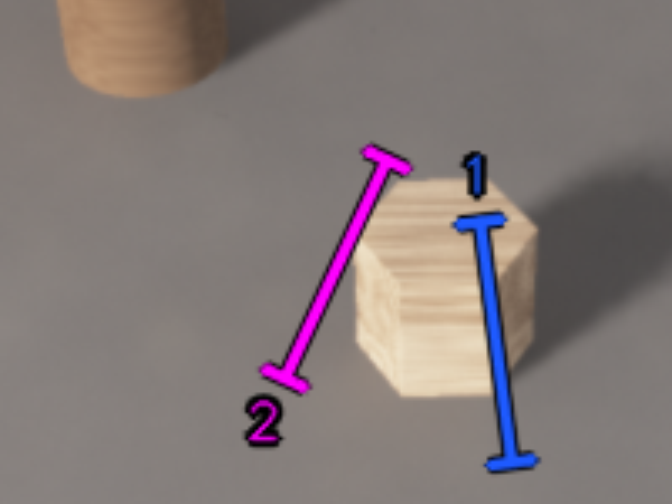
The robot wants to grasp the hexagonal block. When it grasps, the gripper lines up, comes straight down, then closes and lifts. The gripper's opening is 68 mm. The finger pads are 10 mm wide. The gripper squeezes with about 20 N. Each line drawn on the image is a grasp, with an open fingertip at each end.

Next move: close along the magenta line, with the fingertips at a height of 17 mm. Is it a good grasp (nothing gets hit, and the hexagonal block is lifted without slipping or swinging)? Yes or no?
No
